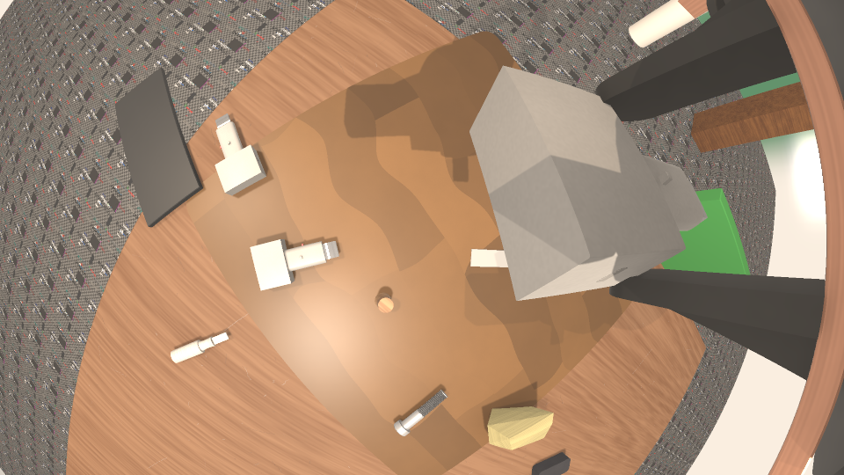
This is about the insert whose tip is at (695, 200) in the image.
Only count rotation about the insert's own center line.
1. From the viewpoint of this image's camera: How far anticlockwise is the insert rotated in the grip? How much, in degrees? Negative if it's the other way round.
26

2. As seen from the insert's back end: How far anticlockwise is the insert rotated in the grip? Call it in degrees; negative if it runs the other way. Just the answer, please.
26

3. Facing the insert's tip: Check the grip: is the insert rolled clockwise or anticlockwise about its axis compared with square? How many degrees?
Clockwise, 26 degrees
